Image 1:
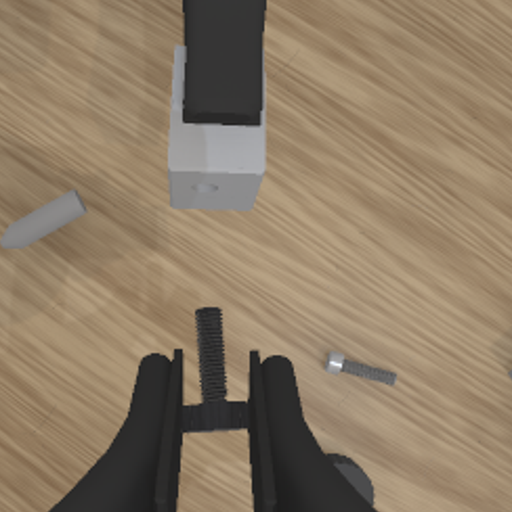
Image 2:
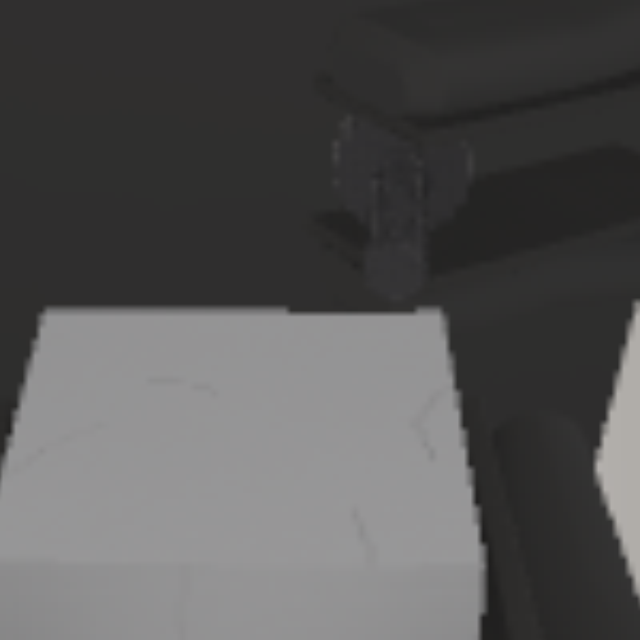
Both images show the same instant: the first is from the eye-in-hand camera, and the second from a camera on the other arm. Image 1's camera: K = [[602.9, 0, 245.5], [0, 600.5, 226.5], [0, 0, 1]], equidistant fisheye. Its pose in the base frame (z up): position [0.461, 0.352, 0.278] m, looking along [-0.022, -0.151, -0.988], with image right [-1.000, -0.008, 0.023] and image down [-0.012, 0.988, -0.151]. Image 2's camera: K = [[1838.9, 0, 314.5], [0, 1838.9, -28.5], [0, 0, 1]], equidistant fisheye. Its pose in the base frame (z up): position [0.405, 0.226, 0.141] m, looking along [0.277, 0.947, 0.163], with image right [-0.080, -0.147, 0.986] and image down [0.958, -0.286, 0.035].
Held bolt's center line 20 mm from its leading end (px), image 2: (403, 157)
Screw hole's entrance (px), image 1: (204, 187)
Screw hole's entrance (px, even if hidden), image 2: (286, 462)
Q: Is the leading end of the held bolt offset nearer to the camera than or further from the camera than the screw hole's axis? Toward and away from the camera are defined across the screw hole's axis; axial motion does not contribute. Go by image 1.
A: Nearer
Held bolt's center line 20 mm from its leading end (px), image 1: (216, 422)
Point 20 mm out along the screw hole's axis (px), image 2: (286, 321)
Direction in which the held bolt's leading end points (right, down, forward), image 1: [-0.08, -0.93, 0.36]
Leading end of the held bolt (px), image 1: (208, 310)
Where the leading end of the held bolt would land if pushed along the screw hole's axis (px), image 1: (211, 173)
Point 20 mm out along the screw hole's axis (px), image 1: (202, 285)
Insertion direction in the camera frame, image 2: [0.01, 0.28, -0.96]
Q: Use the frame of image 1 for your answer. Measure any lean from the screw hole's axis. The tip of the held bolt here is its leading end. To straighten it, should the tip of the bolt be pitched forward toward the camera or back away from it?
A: The tip should be pitched forward toward the camera.
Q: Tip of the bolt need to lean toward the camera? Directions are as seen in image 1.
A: Yes
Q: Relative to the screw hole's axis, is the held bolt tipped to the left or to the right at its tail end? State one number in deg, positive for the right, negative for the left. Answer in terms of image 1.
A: 5
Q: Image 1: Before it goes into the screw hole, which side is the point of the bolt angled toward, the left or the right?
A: It's angled toward the left.
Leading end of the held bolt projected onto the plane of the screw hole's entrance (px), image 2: (416, 448)
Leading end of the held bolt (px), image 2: (394, 273)
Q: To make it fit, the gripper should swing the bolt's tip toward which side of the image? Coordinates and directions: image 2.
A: Right
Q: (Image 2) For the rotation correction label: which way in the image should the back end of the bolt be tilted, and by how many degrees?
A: Left, 5°
